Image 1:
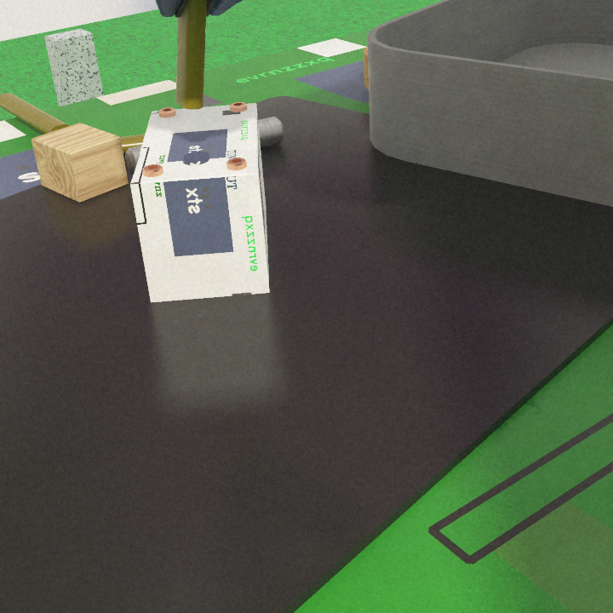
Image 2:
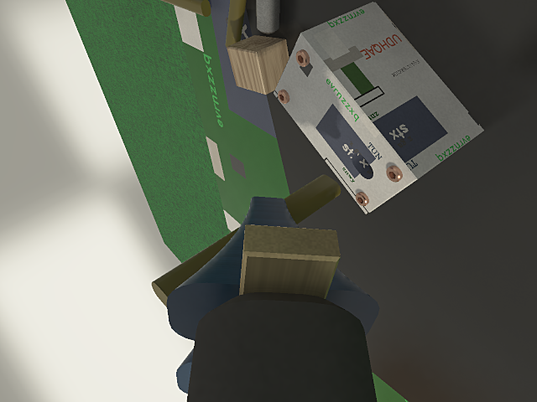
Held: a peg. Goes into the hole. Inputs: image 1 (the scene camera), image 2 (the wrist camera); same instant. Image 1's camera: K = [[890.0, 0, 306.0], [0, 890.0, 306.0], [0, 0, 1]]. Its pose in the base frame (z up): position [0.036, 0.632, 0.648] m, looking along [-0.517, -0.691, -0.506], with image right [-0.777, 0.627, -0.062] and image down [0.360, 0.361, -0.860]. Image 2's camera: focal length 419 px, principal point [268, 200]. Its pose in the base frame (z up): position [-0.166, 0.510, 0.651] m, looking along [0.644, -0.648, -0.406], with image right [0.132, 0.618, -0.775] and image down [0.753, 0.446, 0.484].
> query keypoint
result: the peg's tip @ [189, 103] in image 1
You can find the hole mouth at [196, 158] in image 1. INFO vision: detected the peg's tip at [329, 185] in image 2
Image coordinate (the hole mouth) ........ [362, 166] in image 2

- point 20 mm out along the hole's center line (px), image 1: [186, 85]
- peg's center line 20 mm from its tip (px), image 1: [191, 26]
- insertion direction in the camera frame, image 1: [0.06, 0.86, 0.51]
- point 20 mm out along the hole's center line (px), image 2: [319, 194]
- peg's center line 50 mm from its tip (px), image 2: [207, 266]
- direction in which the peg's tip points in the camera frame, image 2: [0.71, -0.44, 0.55]
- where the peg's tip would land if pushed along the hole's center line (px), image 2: [361, 164]
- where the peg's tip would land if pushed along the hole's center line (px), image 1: [196, 157]
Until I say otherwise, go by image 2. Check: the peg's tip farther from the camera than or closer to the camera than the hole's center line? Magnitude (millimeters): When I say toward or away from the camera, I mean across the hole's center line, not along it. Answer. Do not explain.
farther, 0.1 mm
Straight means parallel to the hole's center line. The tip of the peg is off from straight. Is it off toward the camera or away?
away
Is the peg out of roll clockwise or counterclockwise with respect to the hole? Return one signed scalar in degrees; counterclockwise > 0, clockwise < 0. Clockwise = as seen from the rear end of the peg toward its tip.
+24
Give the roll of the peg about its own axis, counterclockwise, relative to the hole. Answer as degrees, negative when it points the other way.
+24
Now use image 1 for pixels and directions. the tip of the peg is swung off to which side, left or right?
left
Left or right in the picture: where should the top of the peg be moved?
Left
